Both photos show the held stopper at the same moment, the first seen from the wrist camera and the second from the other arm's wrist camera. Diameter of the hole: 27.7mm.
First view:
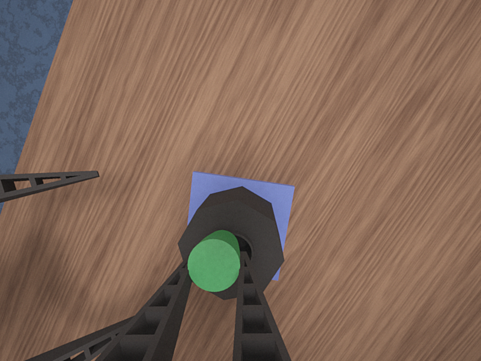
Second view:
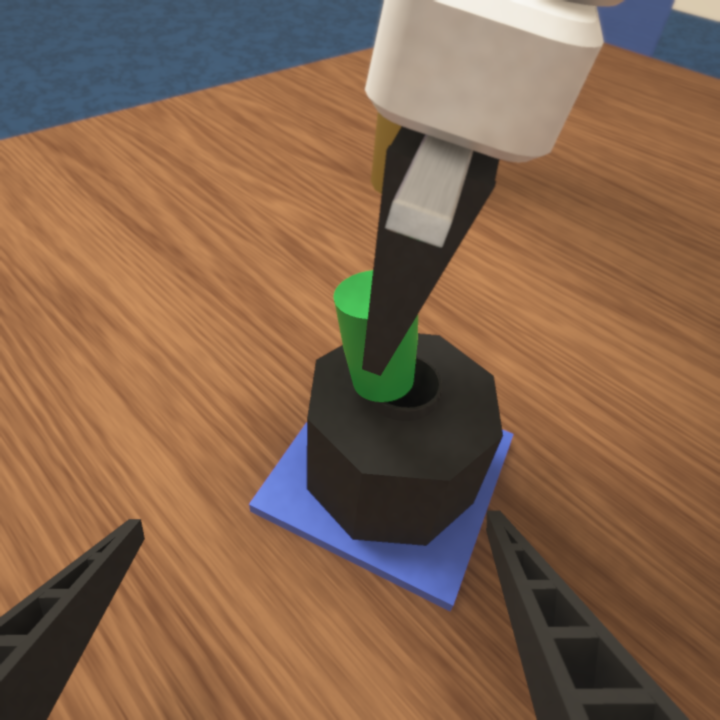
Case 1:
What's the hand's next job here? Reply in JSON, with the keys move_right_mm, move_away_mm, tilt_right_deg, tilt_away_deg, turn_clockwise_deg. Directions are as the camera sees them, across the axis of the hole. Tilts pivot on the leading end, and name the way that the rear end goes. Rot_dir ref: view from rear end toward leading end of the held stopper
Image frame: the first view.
{"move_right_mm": 8.4, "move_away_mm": 4.9, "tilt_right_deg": 1, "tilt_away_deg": 10, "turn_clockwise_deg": 0}
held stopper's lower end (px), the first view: (222, 246)
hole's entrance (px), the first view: (232, 253)
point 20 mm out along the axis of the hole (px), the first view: (229, 267)
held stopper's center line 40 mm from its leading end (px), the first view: (213, 265)
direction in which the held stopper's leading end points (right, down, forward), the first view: [0.04, 0.00, 1.00]
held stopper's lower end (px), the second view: (383, 380)
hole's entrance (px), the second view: (403, 380)
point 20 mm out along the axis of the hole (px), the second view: (410, 343)
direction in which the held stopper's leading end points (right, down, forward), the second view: [0.09, 0.75, 0.66]
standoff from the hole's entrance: 4.3 mm
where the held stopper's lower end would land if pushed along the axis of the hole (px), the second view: (382, 387)
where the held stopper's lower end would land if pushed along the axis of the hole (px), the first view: (223, 243)
